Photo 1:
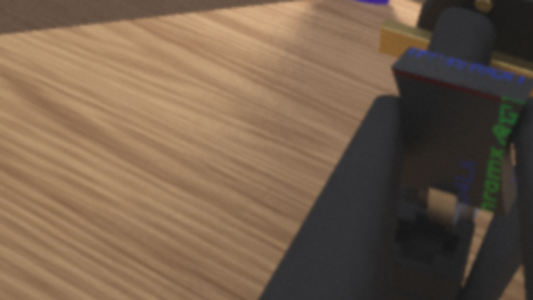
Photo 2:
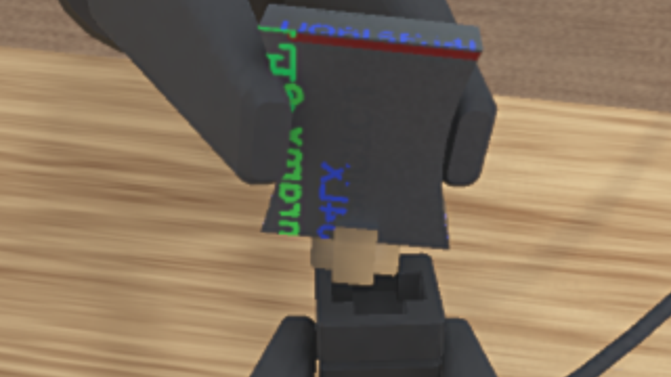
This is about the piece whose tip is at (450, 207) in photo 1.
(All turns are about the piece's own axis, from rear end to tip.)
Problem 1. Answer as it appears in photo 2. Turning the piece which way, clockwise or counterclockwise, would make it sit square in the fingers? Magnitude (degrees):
Counterclockwise, 19.7°
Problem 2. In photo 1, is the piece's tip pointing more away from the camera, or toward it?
Away
